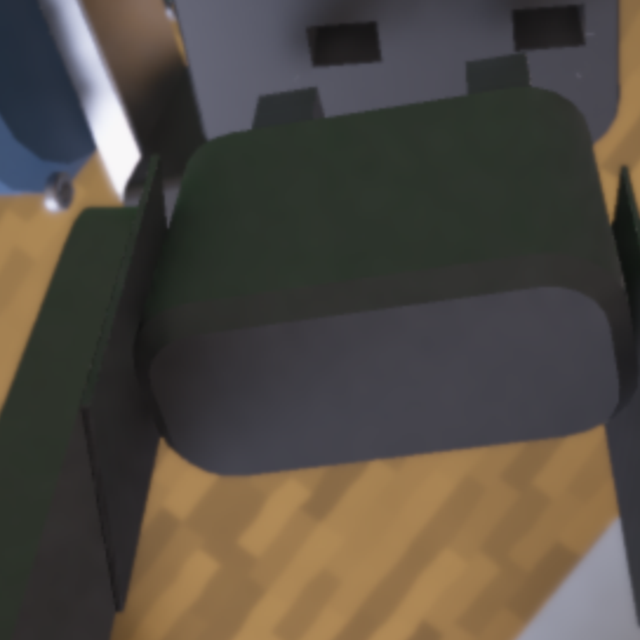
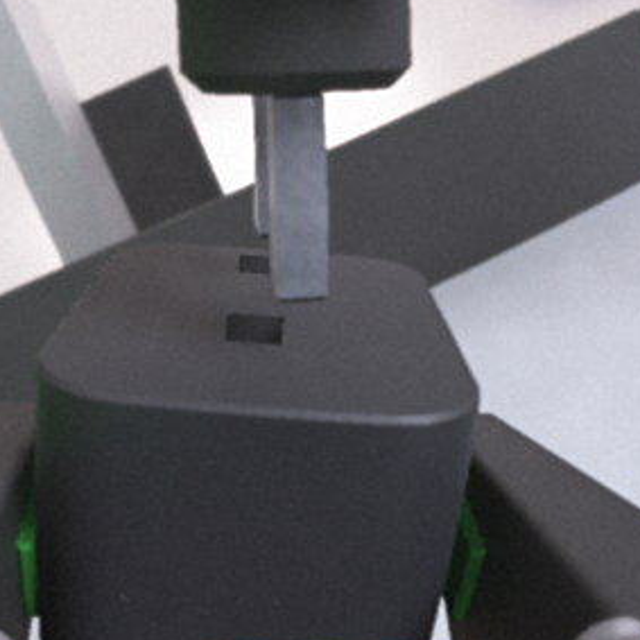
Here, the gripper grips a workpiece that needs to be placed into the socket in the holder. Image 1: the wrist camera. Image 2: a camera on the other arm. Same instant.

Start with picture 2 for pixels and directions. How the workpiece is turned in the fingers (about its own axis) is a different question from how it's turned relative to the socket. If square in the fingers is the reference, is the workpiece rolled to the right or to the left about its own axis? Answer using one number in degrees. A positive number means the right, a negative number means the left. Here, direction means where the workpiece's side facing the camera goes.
13
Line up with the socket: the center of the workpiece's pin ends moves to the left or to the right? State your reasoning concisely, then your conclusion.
Leading end at [285, 258], socket at [258, 292]
Gap along the axis ≈ 5.3 mm
Pushed straight in, it lands at [281, 312]
Its miss has a component of 24.2 px to the right
Scale that way ≈ 10.19 px/mm
Offset = 24.2 / 10.19 = 2.4 mm
Answer: Left
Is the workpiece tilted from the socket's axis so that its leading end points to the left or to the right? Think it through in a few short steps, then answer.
Leading end at [285, 258]
20 mm back along its center line: [280, 42]
If it were straight, that would be at [300, 42]
The difference has a component of 20.0 px to the left
At about 11.09 px/mm, that's 20.0 / 11.09 = 1.8 mm
Its back end leans asin(1.8 / 20) = 5° that way, so its leading end points to the right
Answer: Right
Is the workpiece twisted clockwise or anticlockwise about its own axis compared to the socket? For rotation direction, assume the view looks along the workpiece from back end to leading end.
Anticlockwise
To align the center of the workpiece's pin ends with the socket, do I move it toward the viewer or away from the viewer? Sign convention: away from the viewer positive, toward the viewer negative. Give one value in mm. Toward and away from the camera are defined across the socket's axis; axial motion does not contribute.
5.8
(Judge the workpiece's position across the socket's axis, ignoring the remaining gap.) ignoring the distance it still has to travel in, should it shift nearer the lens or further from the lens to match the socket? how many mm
further from the lens, 5.8 mm
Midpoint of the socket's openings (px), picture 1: [445, 36]
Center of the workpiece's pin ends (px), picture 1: [394, 87]
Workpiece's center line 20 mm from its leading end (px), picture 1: [390, 203]
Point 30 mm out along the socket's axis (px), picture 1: [455, 231]
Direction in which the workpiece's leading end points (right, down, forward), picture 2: [0.04, 0.98, 0.17]
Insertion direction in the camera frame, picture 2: [-0.05, 0.98, 0.18]
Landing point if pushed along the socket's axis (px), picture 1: [394, 58]
